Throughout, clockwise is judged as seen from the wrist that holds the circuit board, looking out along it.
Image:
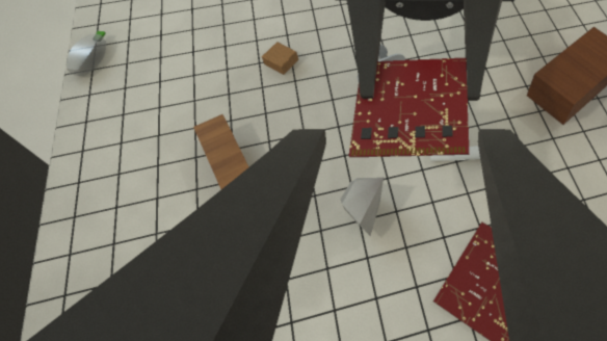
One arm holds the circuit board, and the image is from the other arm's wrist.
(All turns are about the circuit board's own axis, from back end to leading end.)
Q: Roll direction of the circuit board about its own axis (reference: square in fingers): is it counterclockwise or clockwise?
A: clockwise
